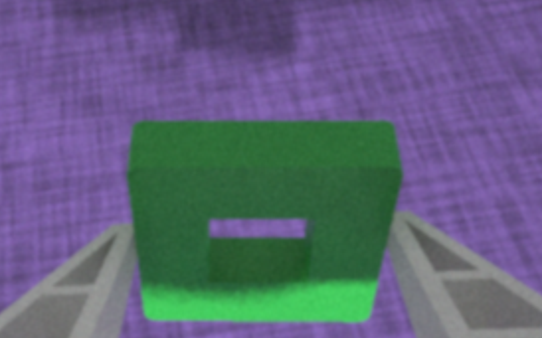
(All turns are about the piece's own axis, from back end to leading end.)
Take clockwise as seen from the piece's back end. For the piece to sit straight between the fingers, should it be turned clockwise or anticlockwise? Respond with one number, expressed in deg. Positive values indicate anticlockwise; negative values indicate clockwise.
+3
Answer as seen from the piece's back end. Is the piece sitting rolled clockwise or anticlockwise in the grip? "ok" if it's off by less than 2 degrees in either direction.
clockwise
